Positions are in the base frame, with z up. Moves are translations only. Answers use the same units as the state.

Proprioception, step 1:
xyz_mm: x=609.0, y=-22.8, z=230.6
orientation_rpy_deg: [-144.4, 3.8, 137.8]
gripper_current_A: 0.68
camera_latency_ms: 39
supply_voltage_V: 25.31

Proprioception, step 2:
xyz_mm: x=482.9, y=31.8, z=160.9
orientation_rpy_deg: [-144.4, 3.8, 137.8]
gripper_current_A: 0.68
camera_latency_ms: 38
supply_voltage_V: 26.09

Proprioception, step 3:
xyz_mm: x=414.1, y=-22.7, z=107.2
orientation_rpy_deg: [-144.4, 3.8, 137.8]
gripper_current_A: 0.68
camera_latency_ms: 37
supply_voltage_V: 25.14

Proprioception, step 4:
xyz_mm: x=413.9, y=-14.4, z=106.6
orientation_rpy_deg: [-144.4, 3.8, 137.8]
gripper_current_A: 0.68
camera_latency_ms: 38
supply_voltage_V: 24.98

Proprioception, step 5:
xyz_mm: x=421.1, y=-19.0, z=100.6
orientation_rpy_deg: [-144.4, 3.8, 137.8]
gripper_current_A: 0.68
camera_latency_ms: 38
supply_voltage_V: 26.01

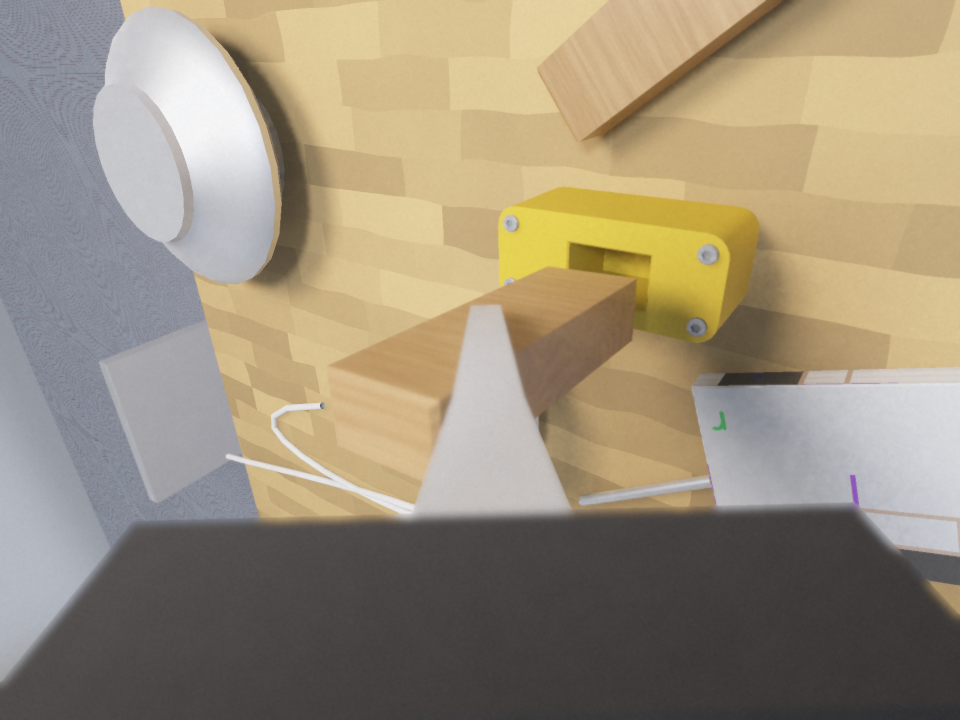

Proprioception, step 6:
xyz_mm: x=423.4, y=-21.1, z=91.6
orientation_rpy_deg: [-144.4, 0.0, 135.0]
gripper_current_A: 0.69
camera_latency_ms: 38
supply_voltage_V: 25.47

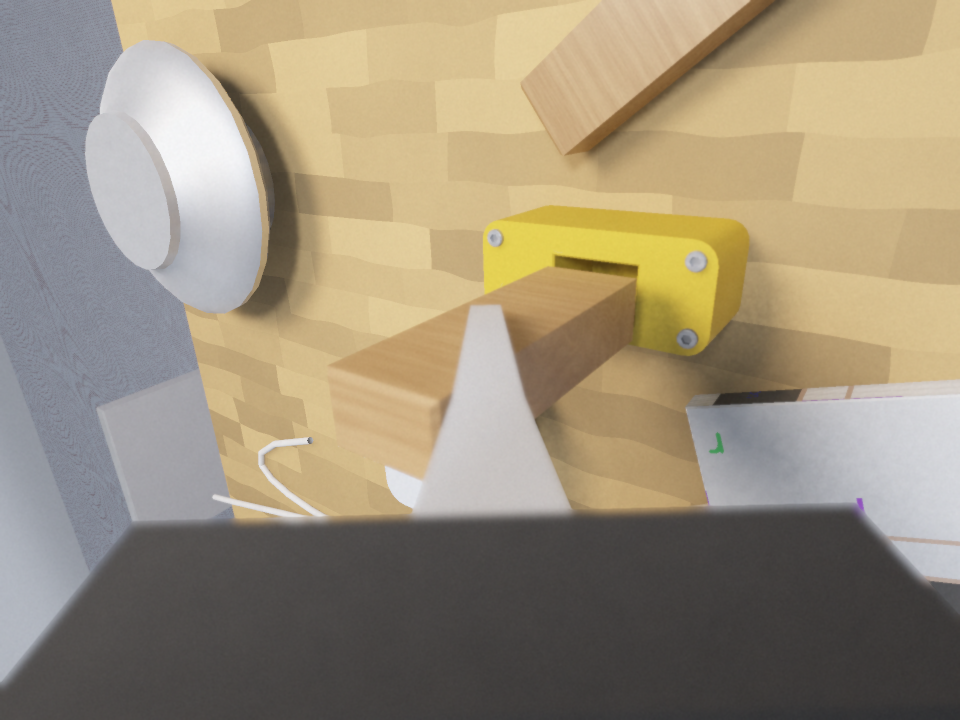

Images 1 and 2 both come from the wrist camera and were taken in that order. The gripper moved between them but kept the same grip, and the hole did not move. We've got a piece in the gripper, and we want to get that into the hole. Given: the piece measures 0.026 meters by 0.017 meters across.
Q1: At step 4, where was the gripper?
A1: x=413.9, y=-14.4, z=106.6
